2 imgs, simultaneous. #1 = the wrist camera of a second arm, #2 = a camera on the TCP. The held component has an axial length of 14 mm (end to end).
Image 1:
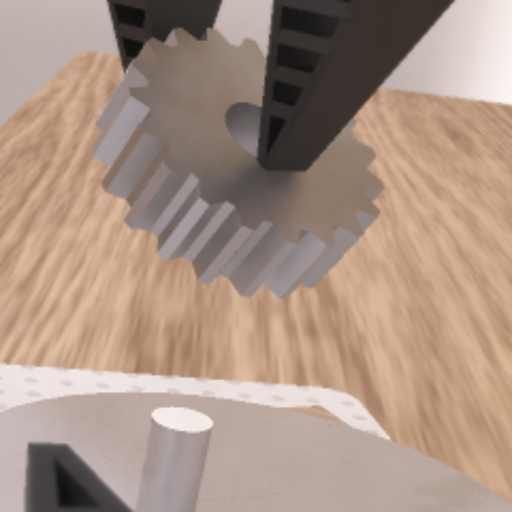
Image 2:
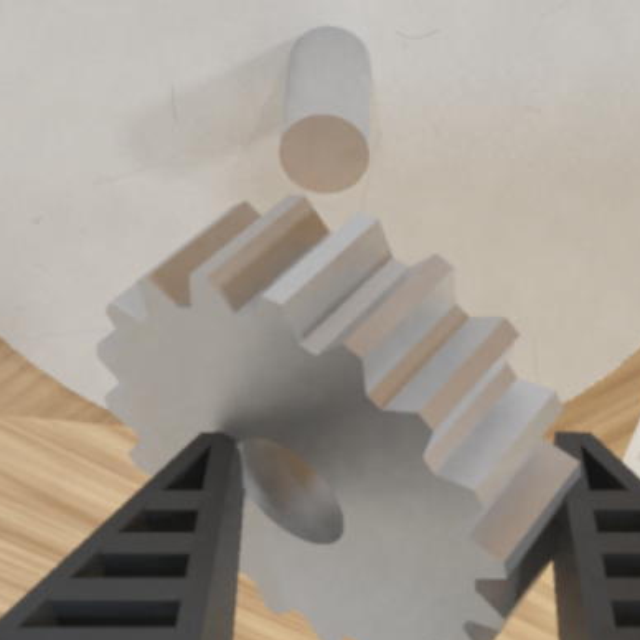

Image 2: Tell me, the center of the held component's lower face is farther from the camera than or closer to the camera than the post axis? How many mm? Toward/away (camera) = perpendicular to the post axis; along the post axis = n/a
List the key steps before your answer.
Image 2: leading end at (369, 408), post at (324, 155)
Image 1: leading end at (217, 188), post at (182, 419)
Let g be the gap along the axis, d the offset away from image 2's camera, and s the offset to the right in image 2
s ≈ 6.5 mm
In image 2 it looks 26.0 mm out along the axis: 0.54 g + 0.84 d - 0.03 s = 26.0
In image 1 it looks 43.2 mm out along the axis: 0.93 g + 0.23 d + 0.29 s = 43.2
Solving: g = 43.7 mm, d = 3.1 mm
Answer: 3.1 mm farther
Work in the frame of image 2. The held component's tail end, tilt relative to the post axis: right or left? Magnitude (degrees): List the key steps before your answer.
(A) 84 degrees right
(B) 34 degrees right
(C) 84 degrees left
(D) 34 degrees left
Leading end at (369, 408)
10 mm back along its center line: (314, 465)
If it were straight, that would be at (368, 477)
The difference has a component of 54.5 px left
At about 9.69 px/mm, that's 54.5 / 9.69 = 5.6 mm
Its tail end leans asin(5.6 / 10) = 34° that way, so its leading end points right
Answer: D
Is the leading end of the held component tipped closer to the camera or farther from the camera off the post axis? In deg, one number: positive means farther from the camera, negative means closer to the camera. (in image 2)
-3
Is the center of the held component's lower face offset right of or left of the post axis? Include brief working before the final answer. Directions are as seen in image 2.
Leading end at (369, 408), post at (324, 155)
Gap along the axis ≈ 43.7 mm
Pushed straight on, it lands at (372, 178)
Its miss has a component of 48.6 px right
Scale that way ≈ 7.52 px/mm
Offset = 48.6 / 7.52 = 6.5 mm
Answer: Right
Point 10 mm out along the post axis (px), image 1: (191, 371)
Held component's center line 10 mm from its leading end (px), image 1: (246, 149)
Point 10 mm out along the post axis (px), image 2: (321, 199)
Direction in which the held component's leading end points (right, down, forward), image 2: [0.56, -0.63, 0.54]
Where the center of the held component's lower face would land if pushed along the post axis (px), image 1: (177, 404)
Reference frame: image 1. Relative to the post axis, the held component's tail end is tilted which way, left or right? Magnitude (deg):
22 degrees right
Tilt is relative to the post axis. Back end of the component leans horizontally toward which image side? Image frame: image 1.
Right
